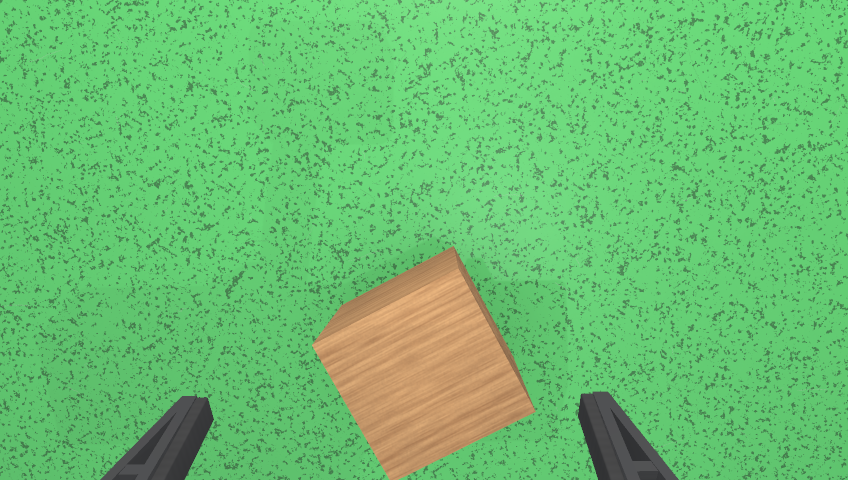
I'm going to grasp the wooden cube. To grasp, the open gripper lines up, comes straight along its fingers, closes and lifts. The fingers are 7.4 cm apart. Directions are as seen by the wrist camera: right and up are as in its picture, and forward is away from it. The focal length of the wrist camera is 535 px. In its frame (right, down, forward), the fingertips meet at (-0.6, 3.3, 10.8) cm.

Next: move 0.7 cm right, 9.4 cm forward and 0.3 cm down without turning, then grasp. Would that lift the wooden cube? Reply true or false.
true

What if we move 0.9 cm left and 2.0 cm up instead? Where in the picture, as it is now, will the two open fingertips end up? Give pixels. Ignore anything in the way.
(167, 310) and (534, 305)
